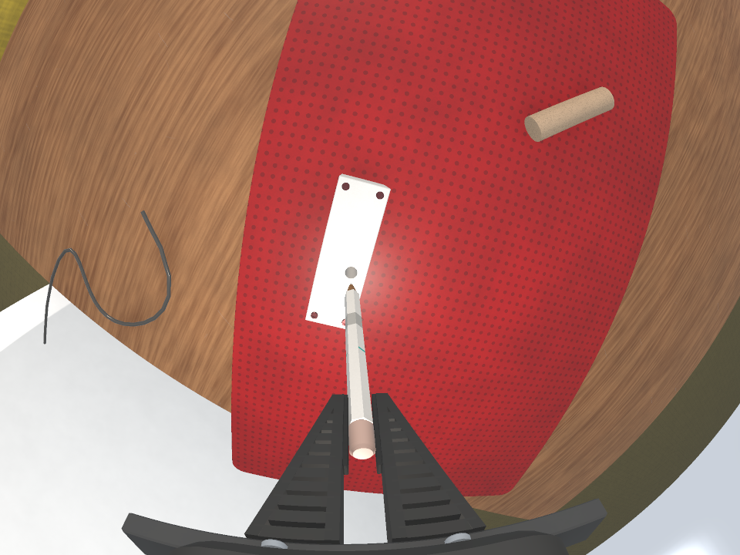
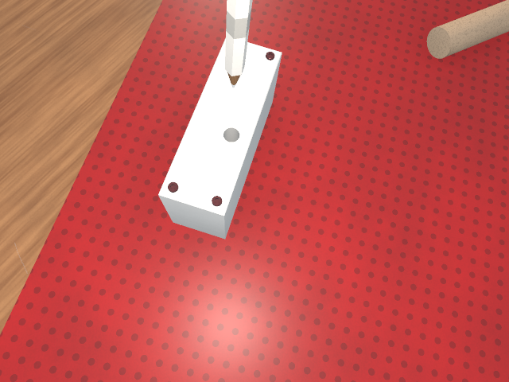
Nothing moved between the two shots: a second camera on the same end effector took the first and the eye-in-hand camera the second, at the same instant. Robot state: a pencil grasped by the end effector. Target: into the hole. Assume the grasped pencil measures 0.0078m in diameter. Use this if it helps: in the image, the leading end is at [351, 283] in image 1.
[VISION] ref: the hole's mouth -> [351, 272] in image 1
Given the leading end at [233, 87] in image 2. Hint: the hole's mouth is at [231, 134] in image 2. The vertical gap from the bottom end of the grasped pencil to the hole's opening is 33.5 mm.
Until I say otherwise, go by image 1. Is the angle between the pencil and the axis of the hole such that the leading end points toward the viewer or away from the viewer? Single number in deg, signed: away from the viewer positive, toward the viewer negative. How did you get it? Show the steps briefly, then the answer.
If it were straight, the pencil would be seen about 20° from end-on
It's seen about 26° from end-on
Its rear end leans 26 - 20 = 6° away from the viewer, so its leading end points toward the viewer
=> -6
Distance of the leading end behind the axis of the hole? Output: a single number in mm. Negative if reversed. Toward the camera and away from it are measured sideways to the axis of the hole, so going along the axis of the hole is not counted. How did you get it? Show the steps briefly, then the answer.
Image 1: leading end at [351, 283], hole at [351, 272]
Image 2: leading end at [233, 87], hole at [231, 134]
Let g be the gap along the axis, d the offset away from image 1's camera, and s the offset to the right in image 1
s ≈ 0.1 mm
In image 1 it looks 5.8 mm out along the axis: 0.31 g + 0.95 d = 5.8
In image 2 it looks 20.1 mm out along the axis: 0.48 g - 0.88 d - 0.07 s = 20.1
Solving: g = 33.2 mm, d = -4.7 mm
=> -4.7
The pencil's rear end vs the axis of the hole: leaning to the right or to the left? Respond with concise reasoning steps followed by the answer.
Leading end at [351, 283]
50 mm back along its center line: [354, 334]
If it were straight, that would be at [350, 323]
The difference has a component of 4.3 px to the right
At about 2.38 px/mm, that's 4.3 / 2.38 = 1.8 mm
Its rear end leans asin(1.8 / 50) = 2° that way, so its leading end points to the left
=> right
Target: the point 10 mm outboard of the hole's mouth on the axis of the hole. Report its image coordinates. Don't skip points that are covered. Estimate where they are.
[351, 277]
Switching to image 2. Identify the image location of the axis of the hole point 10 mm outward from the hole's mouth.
[231, 124]
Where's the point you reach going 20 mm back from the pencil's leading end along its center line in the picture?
[235, 59]
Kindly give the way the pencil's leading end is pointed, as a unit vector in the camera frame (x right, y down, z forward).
[-0.09, 0.23, 0.97]
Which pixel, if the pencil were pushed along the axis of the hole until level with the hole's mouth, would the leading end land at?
[232, 126]
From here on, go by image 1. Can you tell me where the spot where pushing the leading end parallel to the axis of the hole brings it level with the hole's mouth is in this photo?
[351, 265]
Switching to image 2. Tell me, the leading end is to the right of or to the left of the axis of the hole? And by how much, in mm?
right, 0.5 mm
